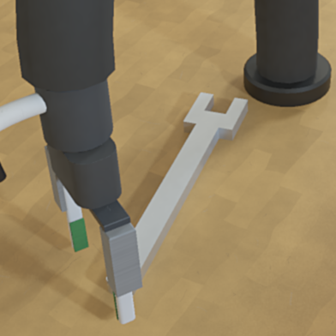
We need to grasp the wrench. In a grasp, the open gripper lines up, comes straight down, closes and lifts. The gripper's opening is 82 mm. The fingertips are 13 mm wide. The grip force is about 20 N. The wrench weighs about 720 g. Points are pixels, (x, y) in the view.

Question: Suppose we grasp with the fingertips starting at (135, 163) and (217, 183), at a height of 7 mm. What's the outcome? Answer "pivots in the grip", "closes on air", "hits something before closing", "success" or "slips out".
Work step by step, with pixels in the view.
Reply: Way in: clear.
The fingers overlap it by 6 mm from their tips.
Width at the pads: 22 mm
Once gripped, the pads press on it head-on.
Weight: about 720 g
Center of mass: (182, 175), 1 mm horizontally from the middle of where it's gripped
The pads can hold that.
Answer: success
